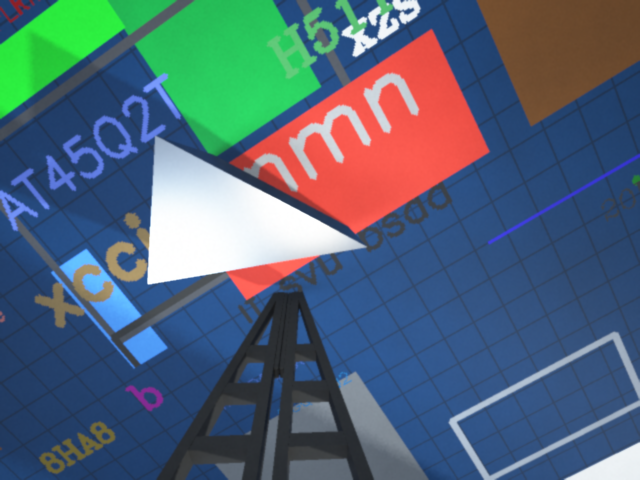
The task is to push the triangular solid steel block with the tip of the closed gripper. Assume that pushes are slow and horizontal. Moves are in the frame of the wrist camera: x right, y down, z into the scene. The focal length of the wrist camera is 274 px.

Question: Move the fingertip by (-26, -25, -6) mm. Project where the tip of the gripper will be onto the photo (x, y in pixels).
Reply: (217, 231)

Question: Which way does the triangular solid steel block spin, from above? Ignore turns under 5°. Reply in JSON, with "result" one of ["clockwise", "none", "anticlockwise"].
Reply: {"result": "clockwise"}
